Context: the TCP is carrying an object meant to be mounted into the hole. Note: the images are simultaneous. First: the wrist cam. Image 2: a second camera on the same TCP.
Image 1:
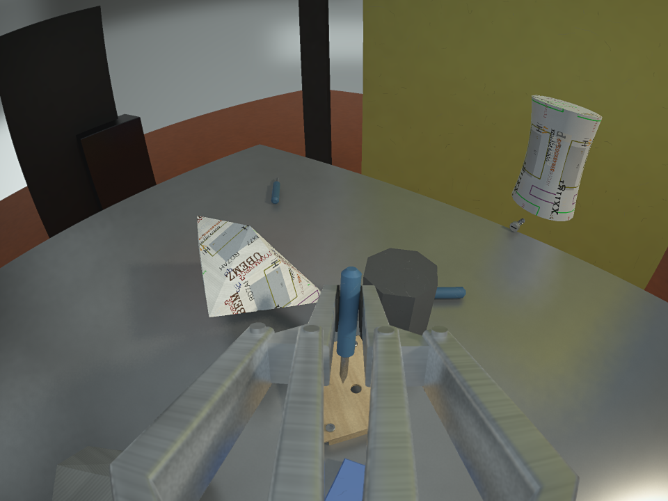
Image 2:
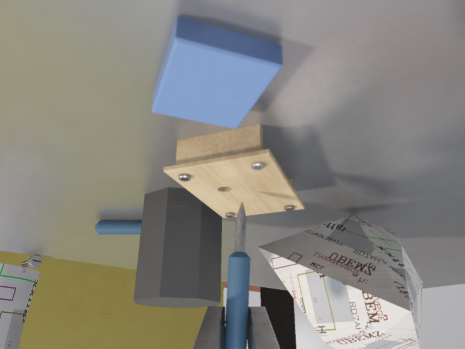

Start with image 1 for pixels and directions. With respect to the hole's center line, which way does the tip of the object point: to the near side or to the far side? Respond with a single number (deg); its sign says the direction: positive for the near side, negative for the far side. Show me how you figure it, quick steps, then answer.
Tip at [342, 382]
50 mm back along its center line: [349, 294]
If it were straight, that would be at [343, 313]
The difference has a component of 21.4 px to the far side
At about 1.84 px/mm, that's 21.4 / 1.84 = 11.6 mm
Its rear end leans asin(11.6 / 50) = 13° that way, so its tip points to the near side
Answer: 13
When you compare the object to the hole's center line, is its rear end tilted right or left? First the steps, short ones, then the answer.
Tip at [342, 382]
50 mm back along its center line: [349, 294]
If it were straight, that would be at [343, 313]
The difference has a component of 5.7 px right
At about 2.6 px/mm, that's 5.7 / 2.6 = 2.2 mm
Its rear end leans asin(2.2 / 50) = 3° that way, so its tip points left
Answer: Right
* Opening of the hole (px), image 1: [355, 388]
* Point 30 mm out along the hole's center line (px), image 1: [358, 353]
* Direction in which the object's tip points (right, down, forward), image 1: [-0.04, 0.92, 0.39]
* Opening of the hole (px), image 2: [225, 189]
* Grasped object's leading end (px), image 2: [242, 202]
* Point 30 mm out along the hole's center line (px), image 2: [224, 269]
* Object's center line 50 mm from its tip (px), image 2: [235, 343]
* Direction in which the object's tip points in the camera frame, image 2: [0.05, -0.98, 0.19]
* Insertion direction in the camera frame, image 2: [0.01, -0.91, 0.41]
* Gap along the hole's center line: 5.0 mm
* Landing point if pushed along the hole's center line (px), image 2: [242, 189]
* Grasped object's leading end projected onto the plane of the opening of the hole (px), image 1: [342, 388]
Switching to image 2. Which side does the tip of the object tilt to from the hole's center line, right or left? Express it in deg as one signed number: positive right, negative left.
3
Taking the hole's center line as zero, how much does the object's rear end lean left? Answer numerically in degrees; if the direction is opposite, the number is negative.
3
